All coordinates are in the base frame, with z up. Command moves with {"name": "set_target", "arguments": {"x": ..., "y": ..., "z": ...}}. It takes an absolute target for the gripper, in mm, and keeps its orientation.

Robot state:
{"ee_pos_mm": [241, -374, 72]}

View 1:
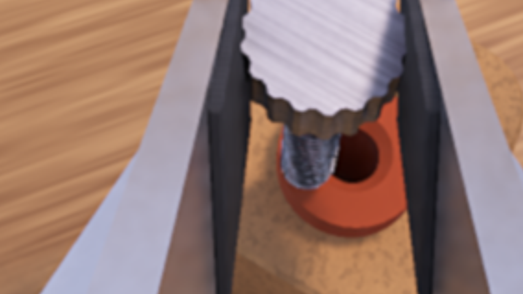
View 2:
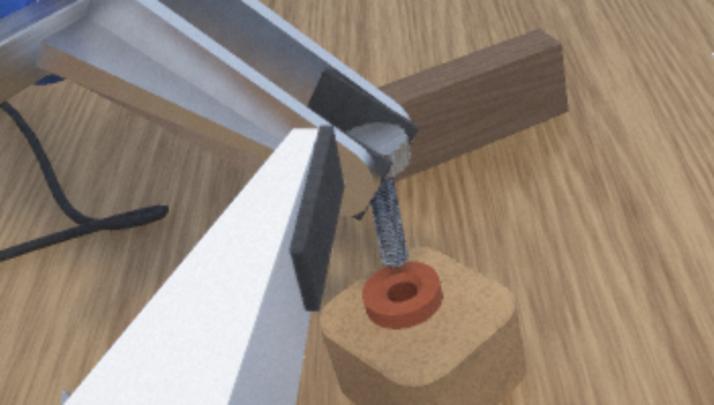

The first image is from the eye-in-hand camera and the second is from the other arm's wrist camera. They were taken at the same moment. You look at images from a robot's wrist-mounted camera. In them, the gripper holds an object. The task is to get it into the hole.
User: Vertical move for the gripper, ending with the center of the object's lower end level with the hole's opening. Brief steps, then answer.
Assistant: Now at [241, -374, 72]
Move by [0, 0, -4]
x: 241 + 0 = 241
y: -374 + 0 = -374
z: 72 - 4 = 68
=> {"name": "set_target", "arguments": {"x": 241, "y": -374, "z": 68}}
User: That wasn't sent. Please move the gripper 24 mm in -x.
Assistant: {"name": "set_target", "arguments": {"x": 217, "y": -374, "z": 72}}
